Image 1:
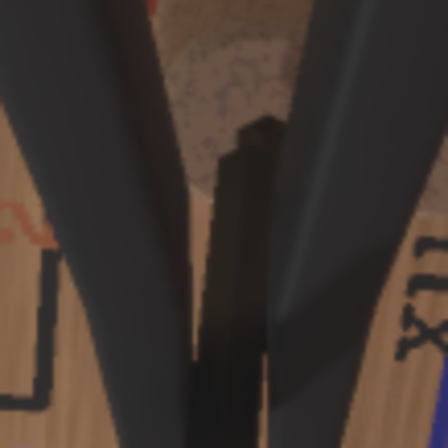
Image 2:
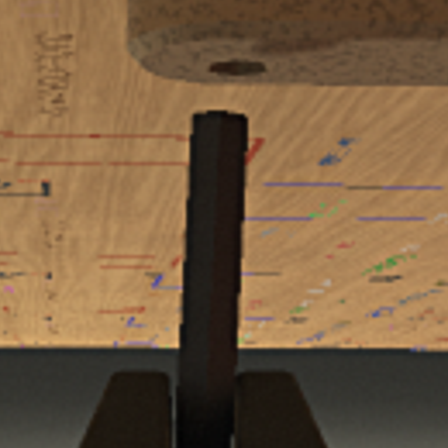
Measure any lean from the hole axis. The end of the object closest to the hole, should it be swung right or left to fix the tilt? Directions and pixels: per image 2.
It should be swung left.
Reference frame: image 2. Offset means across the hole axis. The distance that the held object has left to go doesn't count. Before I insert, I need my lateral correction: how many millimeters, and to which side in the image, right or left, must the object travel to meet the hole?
2 mm, right
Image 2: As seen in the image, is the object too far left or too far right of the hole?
Too far left
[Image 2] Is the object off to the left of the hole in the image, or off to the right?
It's off to the left.
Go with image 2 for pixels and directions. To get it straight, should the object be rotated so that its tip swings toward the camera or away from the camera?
Toward the camera
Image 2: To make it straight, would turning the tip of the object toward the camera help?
Yes
